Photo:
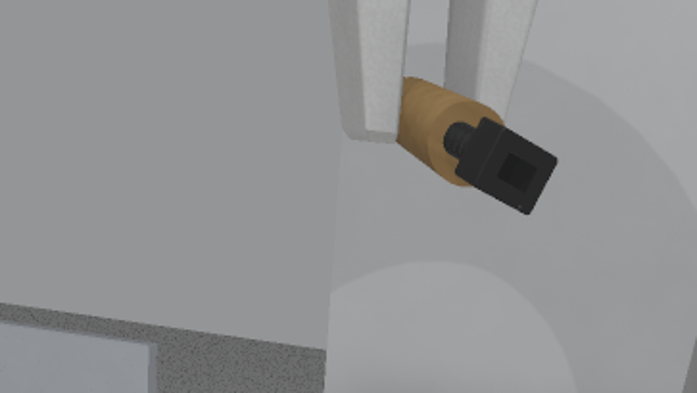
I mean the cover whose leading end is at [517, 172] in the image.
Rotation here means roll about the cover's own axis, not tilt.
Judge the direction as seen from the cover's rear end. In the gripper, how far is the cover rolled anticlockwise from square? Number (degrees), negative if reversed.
+20
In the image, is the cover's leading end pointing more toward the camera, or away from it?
toward
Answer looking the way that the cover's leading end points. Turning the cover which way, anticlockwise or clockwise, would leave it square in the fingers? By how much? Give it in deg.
clockwise, 20°
